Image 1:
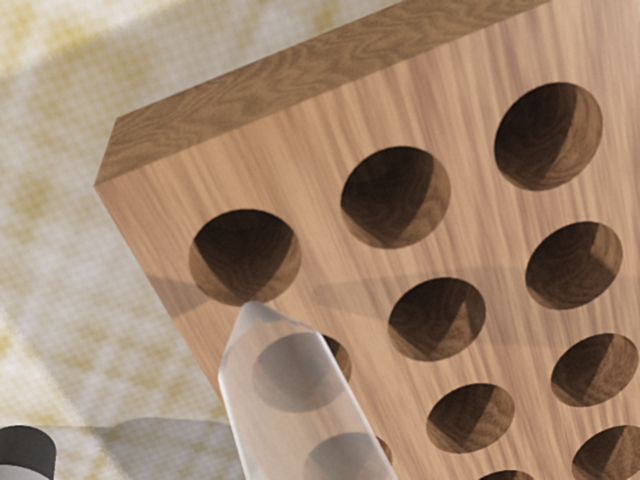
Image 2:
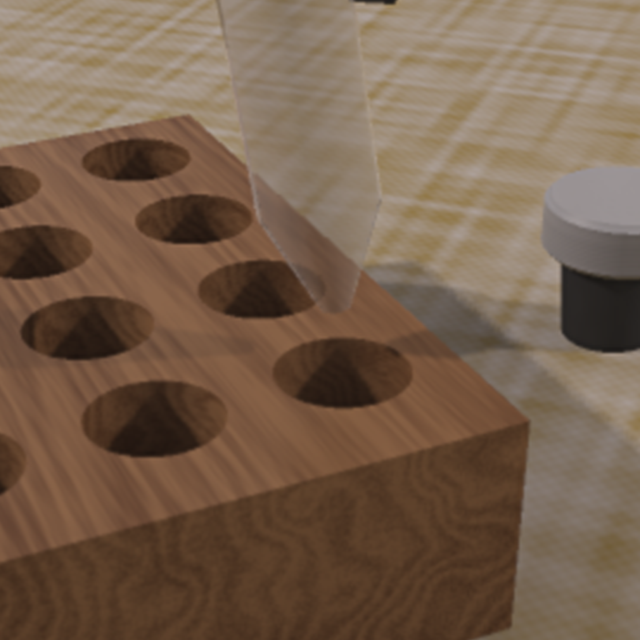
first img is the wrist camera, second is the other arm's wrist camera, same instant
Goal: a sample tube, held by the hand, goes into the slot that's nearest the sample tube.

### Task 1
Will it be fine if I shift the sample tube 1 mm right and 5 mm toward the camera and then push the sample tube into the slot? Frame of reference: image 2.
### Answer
Not yet. Swing the sample tube's back end 9° right, pivoting on its tip. Then make that move, and slide it straight in.
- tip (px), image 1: (252, 311)
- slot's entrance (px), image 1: (245, 259)
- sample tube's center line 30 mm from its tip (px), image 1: (313, 464)
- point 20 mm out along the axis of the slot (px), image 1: (255, 339)
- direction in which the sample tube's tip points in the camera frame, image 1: [-0.30, -0.46, 0.83]
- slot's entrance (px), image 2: (342, 371)
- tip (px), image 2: (335, 306)
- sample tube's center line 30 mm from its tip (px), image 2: (295, 62)
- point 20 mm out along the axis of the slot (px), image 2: (344, 216)
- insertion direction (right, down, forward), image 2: [0.02, 0.81, 0.58]
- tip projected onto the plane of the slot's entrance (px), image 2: (335, 350)
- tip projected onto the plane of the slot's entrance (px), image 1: (249, 289)
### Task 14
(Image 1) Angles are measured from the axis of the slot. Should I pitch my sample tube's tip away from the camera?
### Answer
Yes.
